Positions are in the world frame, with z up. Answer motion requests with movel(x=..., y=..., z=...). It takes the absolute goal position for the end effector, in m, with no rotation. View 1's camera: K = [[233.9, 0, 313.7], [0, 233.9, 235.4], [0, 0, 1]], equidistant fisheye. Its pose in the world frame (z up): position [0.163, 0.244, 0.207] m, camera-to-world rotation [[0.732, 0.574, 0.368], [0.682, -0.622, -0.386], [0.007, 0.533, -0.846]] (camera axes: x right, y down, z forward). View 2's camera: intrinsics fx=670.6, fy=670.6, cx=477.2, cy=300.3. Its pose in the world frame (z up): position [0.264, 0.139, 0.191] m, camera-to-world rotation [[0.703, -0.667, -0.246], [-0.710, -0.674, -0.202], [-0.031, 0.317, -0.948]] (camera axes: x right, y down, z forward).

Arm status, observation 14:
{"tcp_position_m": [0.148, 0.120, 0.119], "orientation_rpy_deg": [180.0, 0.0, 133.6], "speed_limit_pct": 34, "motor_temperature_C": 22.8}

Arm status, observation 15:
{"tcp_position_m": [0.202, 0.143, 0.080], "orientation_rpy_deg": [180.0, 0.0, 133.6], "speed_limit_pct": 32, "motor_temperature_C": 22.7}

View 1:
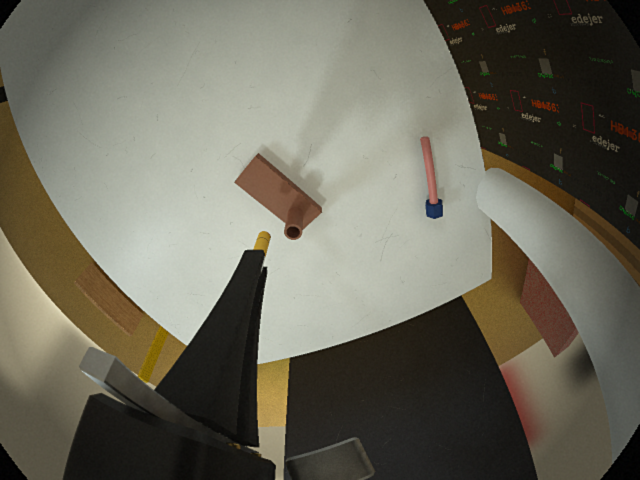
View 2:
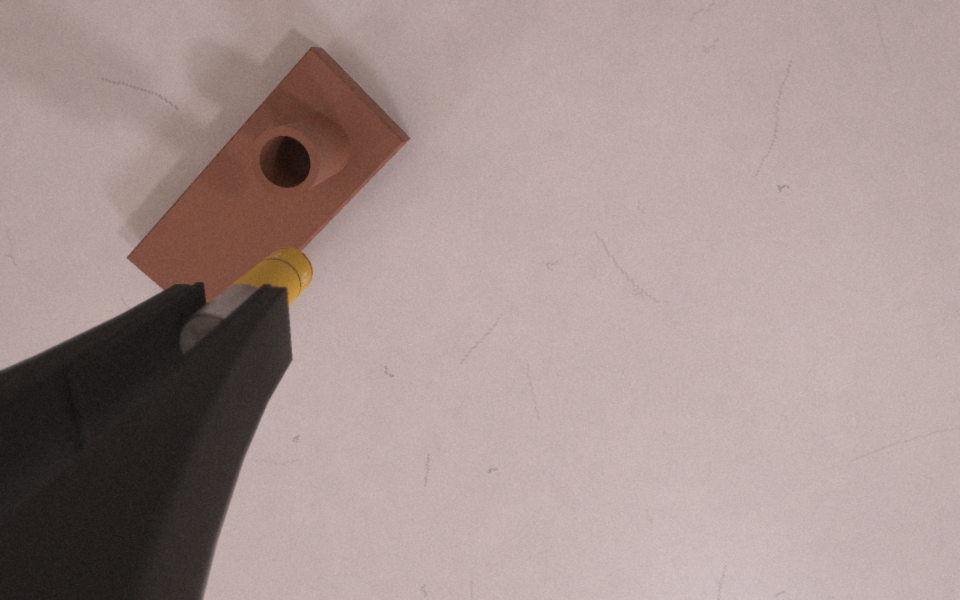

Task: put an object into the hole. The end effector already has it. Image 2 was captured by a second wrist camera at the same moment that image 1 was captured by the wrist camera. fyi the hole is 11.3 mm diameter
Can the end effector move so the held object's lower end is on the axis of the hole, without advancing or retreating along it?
movel(x=0.218, y=0.160, z=0.080)
